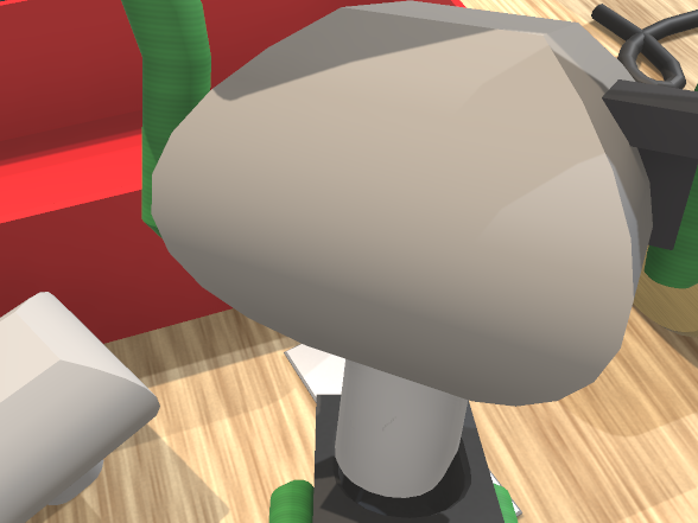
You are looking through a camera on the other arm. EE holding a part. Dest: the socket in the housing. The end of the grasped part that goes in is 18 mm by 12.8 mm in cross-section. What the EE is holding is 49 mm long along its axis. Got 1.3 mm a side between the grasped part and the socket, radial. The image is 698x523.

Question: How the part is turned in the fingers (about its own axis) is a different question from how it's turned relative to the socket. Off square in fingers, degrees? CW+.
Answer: +25.8°

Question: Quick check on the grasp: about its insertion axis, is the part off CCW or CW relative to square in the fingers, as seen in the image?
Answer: CW

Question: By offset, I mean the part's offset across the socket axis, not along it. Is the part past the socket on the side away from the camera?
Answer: No

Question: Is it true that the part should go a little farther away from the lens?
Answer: Yes

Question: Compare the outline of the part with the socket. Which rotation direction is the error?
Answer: Clockwise

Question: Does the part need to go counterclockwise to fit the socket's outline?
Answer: Yes

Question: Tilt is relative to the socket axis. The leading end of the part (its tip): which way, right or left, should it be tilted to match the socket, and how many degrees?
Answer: Right, 5.1°

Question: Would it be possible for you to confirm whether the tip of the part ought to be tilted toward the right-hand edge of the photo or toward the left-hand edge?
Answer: It ought to be tilted toward the right-hand edge.
